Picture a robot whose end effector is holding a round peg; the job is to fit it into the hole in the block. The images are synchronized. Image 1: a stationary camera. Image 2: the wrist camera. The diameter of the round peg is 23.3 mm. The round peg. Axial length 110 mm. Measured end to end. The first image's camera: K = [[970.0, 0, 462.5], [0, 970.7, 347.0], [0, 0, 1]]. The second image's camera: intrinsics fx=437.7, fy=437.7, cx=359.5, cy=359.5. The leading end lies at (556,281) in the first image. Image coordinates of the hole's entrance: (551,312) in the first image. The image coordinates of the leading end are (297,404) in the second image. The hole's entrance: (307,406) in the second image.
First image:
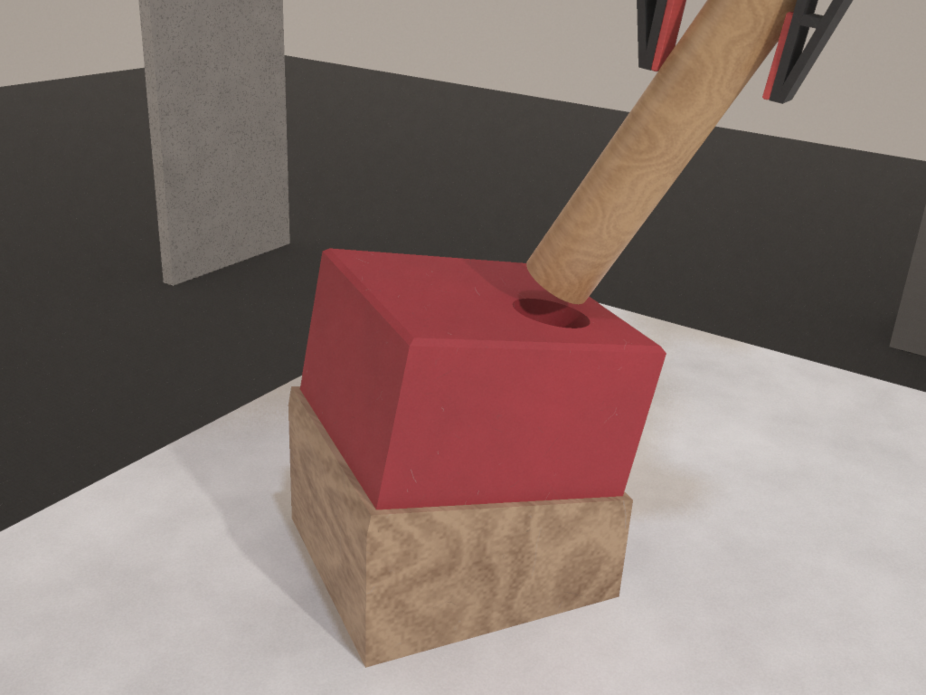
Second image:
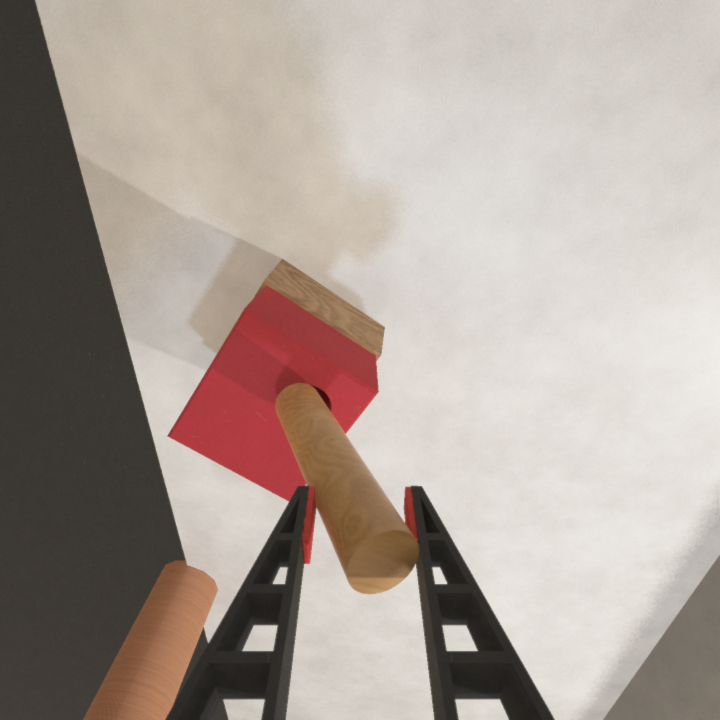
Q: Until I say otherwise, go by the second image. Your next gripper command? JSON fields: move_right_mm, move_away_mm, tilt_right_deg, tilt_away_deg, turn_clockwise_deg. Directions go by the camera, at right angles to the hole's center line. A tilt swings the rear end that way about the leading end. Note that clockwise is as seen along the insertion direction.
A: {"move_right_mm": 5.1, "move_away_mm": 5.1, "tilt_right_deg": -20, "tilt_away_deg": 7, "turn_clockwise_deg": 0}
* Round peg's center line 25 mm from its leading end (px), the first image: (599,221)
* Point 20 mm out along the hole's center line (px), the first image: (566,254)
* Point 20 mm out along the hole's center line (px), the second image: (302,425)
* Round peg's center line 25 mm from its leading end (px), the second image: (310,427)
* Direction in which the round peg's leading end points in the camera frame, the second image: [-0.36, -0.34, 0.87]
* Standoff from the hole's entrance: 8.9 mm
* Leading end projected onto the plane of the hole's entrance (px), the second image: (300,396)
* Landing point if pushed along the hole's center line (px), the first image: (550,306)

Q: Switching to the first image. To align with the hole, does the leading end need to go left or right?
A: Right
